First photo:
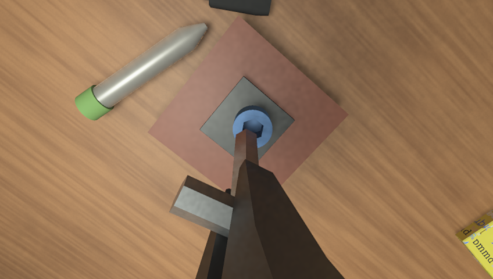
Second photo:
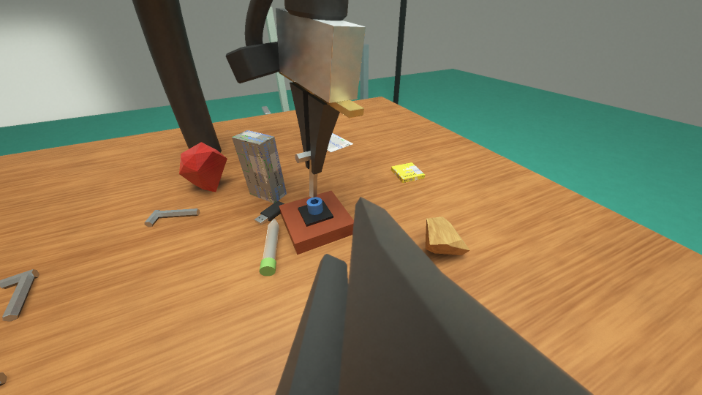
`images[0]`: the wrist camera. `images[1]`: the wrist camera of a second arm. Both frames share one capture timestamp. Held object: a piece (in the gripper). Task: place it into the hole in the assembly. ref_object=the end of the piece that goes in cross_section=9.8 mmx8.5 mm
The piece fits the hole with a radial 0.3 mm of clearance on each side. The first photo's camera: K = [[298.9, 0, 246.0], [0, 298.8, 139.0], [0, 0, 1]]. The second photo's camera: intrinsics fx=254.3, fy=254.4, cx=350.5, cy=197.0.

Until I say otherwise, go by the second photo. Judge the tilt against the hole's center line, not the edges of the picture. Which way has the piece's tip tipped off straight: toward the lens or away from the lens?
Away from the lens, by 4°.
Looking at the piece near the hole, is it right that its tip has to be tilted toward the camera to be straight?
Yes
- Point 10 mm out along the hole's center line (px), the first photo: (252, 135)
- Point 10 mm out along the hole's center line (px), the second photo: (313, 194)
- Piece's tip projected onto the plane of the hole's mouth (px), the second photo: (314, 203)
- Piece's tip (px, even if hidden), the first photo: (246, 139)
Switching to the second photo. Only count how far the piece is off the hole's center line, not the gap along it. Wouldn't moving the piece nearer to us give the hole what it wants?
No
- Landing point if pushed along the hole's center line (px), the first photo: (246, 132)
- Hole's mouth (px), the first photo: (252, 129)
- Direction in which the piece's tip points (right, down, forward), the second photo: [-0.11, 0.77, 0.63]
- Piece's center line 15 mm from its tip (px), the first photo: (246, 155)
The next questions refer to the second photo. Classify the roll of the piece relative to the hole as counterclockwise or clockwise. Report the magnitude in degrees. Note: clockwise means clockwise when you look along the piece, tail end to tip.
Counterclockwise, 11°
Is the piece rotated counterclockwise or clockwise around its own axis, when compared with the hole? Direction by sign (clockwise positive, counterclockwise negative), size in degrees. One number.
-11
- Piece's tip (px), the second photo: (313, 195)
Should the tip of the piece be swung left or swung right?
It should be swung right.
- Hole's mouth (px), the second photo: (314, 201)
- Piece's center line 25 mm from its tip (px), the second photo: (313, 177)
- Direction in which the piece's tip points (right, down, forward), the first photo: [0.00, -0.40, 0.92]
